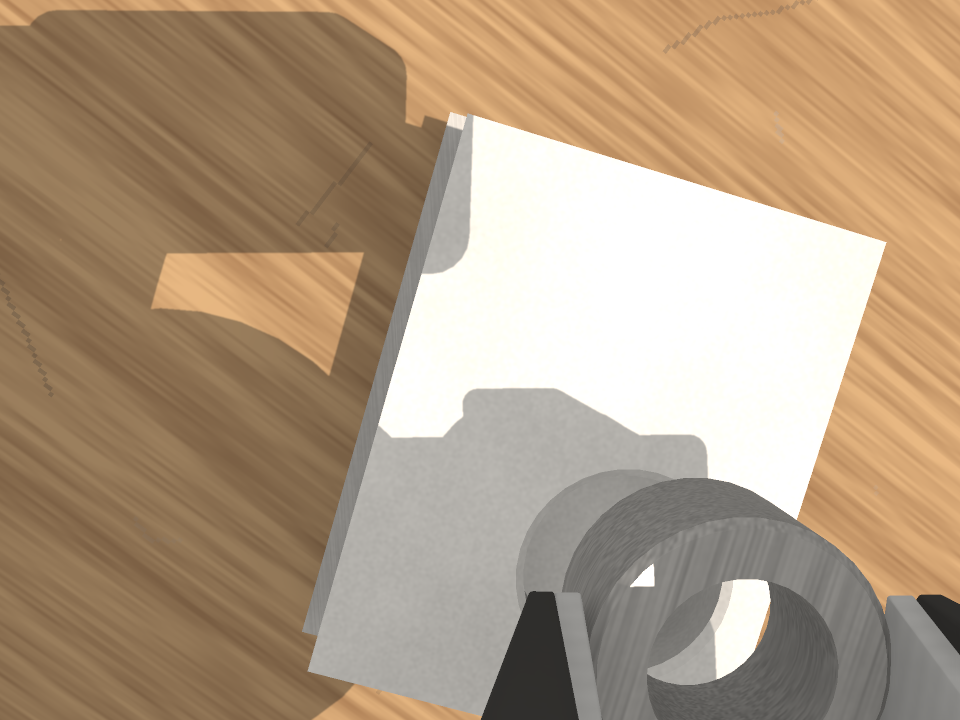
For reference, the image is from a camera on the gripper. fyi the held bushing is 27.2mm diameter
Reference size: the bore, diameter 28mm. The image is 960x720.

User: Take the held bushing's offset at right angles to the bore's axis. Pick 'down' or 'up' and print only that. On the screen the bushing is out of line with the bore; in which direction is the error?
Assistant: up
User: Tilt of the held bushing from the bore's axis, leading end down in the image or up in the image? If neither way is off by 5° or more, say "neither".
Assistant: neither
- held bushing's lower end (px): [690, 606]
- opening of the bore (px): [625, 577]
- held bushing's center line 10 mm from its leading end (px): [719, 644]
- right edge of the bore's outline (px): [725, 575]
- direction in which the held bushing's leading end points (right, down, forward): [-0.05, -0.09, 0.99]
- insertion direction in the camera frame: [-0.05, -0.09, 0.99]
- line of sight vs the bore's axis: 21.4°
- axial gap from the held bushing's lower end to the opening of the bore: 32 mm
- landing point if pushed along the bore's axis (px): [626, 525]
